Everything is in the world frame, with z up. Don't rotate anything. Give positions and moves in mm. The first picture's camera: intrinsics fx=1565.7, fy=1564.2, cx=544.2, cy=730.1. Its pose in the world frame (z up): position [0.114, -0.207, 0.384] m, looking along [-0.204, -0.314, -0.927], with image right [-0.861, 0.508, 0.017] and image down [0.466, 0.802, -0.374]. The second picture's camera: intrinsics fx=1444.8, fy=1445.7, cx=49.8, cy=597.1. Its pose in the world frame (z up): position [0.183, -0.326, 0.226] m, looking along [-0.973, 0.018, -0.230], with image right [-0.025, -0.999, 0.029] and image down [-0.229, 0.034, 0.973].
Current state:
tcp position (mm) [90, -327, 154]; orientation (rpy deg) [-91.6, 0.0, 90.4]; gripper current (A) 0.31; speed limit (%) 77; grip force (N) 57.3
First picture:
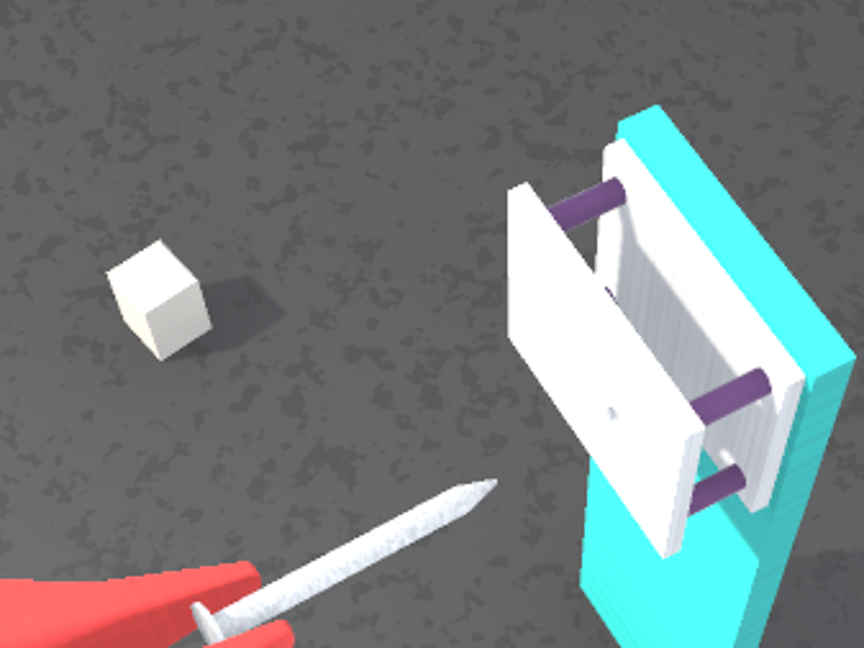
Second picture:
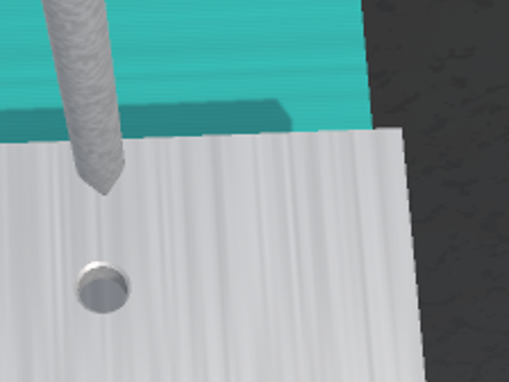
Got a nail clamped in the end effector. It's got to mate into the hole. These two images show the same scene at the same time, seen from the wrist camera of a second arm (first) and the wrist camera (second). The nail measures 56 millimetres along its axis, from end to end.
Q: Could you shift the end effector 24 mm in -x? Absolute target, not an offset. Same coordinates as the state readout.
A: [66, -327, 154]

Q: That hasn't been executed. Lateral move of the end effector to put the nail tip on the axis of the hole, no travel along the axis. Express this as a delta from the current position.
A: [0, 0, -1]
